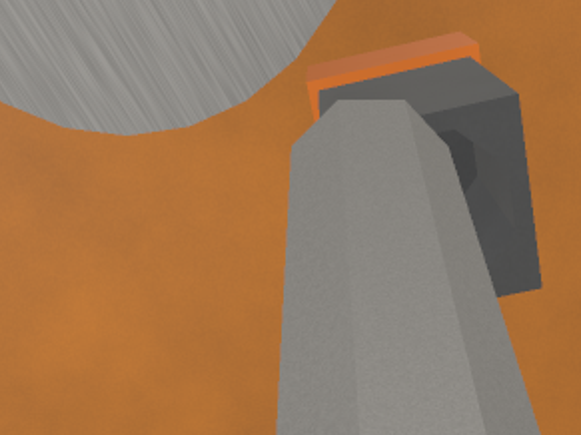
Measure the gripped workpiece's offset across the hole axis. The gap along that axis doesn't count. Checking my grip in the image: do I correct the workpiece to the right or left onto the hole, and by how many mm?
Right, 12 mm
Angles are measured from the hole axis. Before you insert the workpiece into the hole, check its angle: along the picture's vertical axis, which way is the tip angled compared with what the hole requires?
Up
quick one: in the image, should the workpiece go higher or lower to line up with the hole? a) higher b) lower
b
